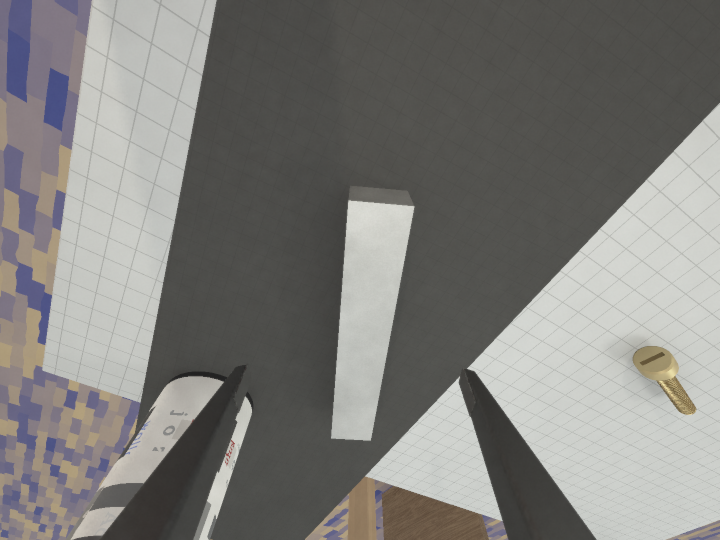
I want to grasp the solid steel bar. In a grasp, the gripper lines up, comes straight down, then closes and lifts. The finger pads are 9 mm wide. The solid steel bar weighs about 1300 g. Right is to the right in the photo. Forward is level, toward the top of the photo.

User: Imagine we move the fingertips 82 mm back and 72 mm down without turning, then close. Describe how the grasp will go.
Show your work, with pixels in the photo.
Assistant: Open fingertips: [299, 371] and [417, 373]
Their height above the table: 8 mm
Way in: clear.
The fingers overlap it by 18 mm from their tips.
Width at the pads: 32 mm
Once gripped, the pads press on it head-on.
Weight: about 1300 g
Center of mass: [362, 337], 41 mm horizontally from the middle of where it's gripped
That's more twist than the pads can resist.
Answer: It swings in the fingers, since they grip too far from its center of mass.

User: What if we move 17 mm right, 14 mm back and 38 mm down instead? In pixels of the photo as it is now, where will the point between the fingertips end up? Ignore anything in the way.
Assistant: [388, 335]

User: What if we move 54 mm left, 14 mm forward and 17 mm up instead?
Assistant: [204, 383]
